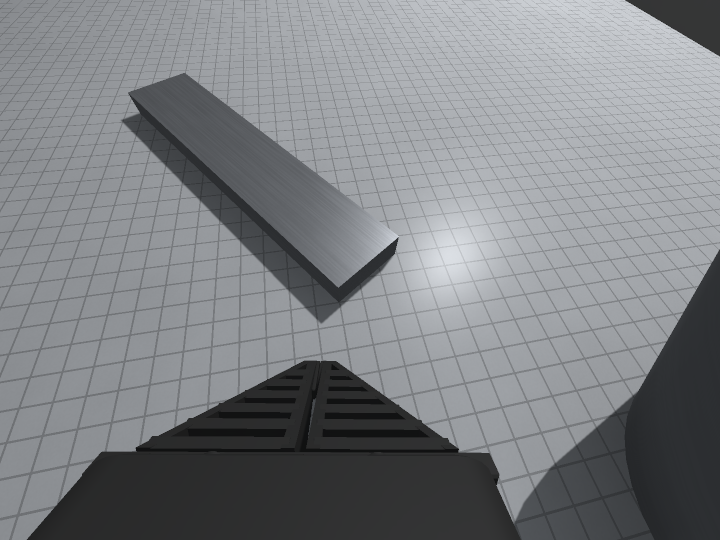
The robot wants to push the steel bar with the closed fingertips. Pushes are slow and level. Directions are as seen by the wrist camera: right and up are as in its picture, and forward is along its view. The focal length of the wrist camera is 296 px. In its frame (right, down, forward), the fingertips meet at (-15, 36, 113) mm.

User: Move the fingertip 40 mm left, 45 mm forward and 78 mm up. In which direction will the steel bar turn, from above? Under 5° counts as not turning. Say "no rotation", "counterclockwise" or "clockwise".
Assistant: counterclockwise

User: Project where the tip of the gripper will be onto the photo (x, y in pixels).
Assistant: (257, 192)

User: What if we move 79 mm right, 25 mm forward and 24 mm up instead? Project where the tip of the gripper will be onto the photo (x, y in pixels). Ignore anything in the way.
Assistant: (498, 296)
